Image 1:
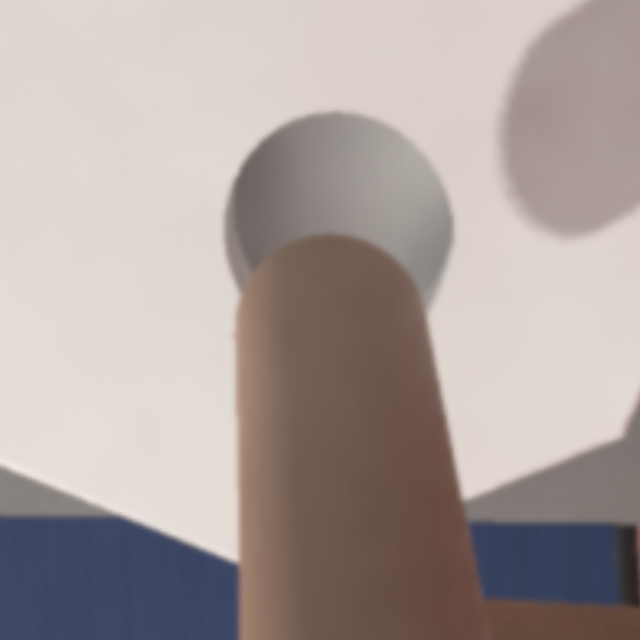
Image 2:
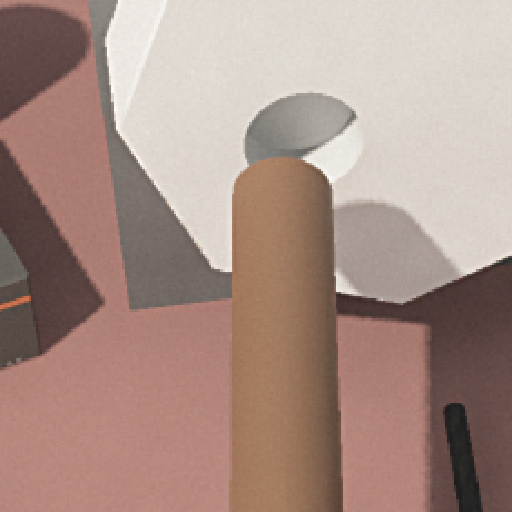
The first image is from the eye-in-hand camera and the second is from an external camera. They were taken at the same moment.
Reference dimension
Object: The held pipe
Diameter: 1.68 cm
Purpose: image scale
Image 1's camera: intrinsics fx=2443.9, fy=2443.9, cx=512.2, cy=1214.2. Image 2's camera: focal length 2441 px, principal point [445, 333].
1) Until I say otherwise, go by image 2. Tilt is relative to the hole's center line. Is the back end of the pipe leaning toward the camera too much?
No
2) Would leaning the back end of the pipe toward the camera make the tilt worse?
No
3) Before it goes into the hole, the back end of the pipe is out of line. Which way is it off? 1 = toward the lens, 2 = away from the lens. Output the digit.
2
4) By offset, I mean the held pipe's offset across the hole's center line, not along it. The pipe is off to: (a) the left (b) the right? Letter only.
a
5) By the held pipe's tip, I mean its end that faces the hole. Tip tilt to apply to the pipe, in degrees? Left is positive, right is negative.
+7°
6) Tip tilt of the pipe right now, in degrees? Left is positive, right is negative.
-7°
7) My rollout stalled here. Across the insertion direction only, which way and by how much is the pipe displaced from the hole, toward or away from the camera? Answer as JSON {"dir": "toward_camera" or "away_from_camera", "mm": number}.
{"dir": "toward_camera", "mm": 0.7}
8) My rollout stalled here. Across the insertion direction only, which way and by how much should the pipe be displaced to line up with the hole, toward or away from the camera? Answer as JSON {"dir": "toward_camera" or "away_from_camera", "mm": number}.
{"dir": "away_from_camera", "mm": 0.7}
